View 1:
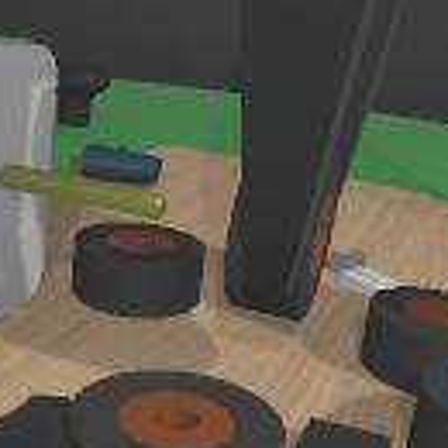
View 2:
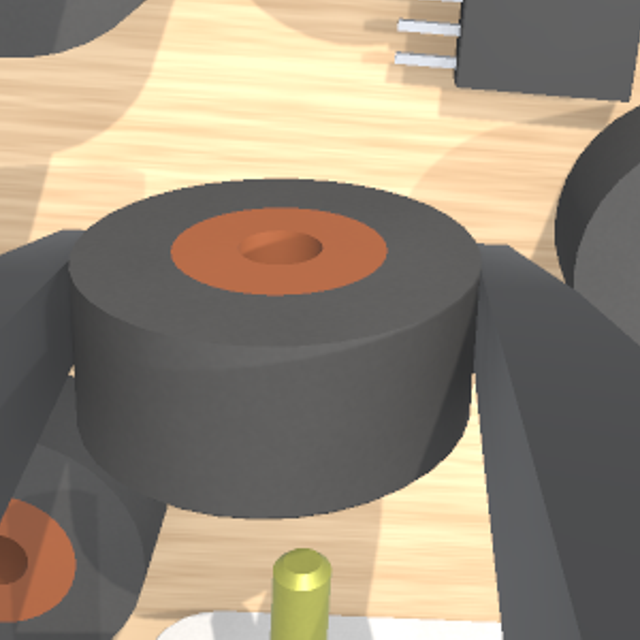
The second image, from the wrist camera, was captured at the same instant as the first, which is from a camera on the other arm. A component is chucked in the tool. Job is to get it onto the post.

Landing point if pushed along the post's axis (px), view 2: (272, 559)

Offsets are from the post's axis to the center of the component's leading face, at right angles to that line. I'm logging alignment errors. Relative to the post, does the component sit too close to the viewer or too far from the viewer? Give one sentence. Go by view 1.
It sits too far from the viewer.

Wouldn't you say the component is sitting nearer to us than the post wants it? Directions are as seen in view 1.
No
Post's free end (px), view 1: (163, 207)
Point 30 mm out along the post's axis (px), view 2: (313, 352)
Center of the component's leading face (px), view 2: (278, 398)
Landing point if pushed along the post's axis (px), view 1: (169, 205)
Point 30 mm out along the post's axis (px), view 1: (269, 229)
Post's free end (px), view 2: (302, 560)
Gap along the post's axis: 23 mm
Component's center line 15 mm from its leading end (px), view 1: (304, 233)
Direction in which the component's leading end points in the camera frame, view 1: [-0.96, -0.22, 0.19]
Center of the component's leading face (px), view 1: (249, 221)

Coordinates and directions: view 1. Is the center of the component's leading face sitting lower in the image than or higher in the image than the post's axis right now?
Higher

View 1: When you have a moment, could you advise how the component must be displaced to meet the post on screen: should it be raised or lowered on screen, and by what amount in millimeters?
Lowered, 1 mm
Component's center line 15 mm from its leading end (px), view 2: (280, 284)
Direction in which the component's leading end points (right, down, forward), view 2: [-0.05, 0.95, 0.29]

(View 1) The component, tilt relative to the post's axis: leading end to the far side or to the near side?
Near side
